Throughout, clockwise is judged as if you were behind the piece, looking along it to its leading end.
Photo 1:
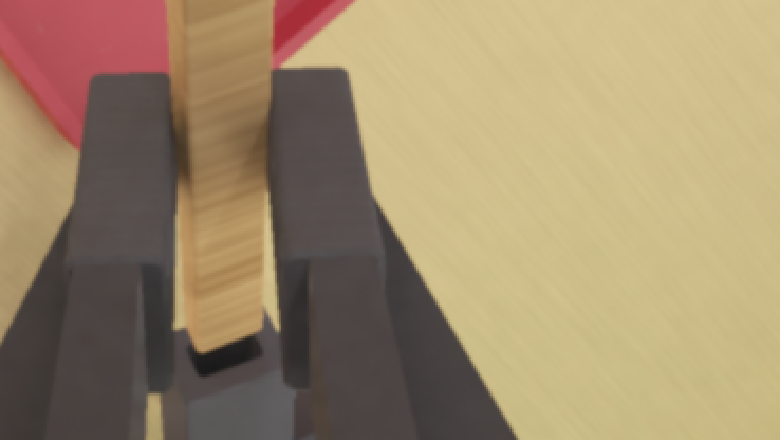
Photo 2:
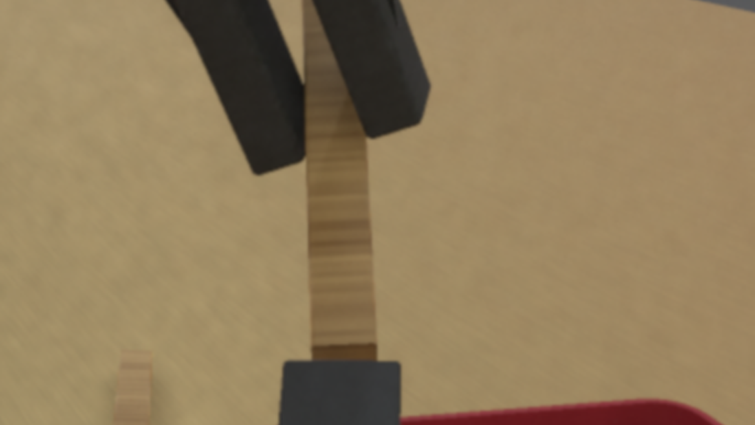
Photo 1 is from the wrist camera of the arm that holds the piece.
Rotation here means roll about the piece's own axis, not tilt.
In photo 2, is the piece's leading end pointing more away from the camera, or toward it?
toward
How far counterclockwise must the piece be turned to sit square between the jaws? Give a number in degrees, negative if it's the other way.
-21
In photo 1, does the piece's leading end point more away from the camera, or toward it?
away
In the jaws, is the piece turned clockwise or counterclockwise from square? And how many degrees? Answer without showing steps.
counterclockwise, 21 degrees
